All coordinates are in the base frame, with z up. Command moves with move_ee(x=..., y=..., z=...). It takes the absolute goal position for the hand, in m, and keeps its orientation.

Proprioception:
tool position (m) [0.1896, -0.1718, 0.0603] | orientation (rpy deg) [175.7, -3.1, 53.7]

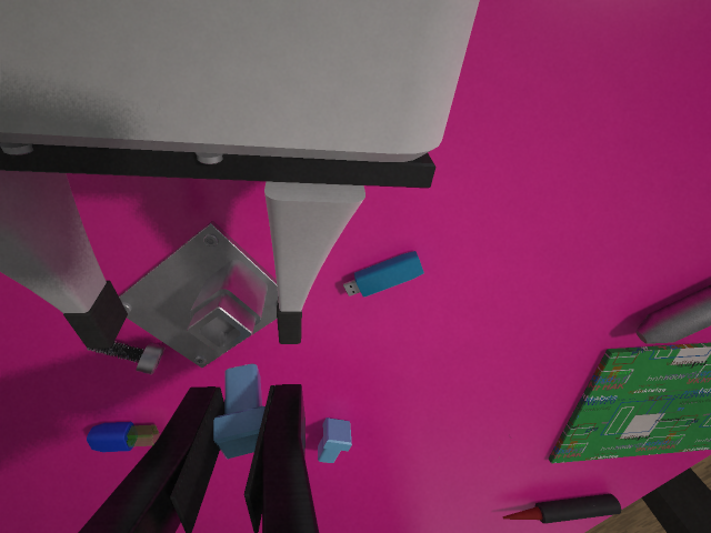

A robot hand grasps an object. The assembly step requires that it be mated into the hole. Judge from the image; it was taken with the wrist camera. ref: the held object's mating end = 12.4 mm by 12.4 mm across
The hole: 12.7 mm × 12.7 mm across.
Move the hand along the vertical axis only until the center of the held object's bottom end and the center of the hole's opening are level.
move_ee(x=0.1896, y=-0.1718, z=0.0516)
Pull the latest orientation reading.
[175.7, -3.1, 53.7]
